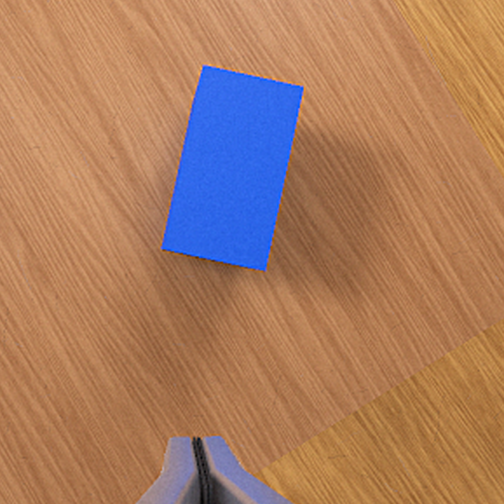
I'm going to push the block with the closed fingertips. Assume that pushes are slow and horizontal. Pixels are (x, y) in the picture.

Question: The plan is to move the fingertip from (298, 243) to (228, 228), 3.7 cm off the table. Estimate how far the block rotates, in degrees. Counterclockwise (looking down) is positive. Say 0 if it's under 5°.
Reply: -28
